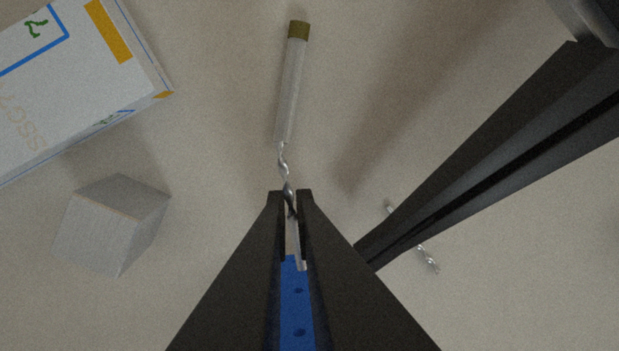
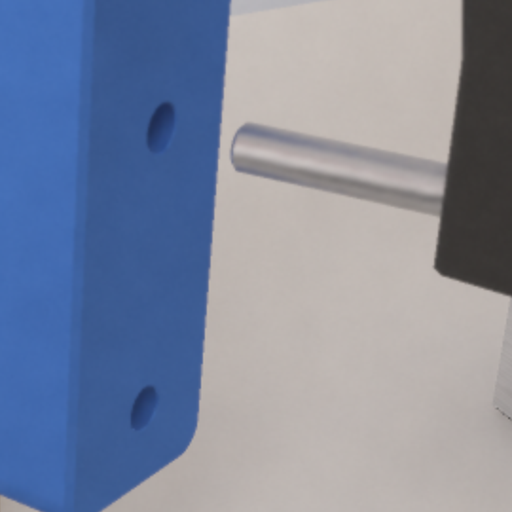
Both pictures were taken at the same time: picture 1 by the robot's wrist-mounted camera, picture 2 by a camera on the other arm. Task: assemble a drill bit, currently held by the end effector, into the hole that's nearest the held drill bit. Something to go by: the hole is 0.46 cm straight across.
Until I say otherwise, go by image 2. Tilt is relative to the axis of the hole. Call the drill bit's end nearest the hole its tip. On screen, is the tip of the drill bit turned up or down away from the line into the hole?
down

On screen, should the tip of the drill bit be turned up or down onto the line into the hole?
up

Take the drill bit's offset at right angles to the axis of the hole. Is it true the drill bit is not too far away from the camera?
Yes

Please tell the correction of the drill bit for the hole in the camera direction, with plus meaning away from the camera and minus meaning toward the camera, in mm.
+3 mm

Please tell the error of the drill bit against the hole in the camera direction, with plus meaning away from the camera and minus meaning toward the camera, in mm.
-3 mm

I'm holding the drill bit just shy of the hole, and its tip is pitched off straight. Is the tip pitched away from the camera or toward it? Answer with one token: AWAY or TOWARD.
TOWARD
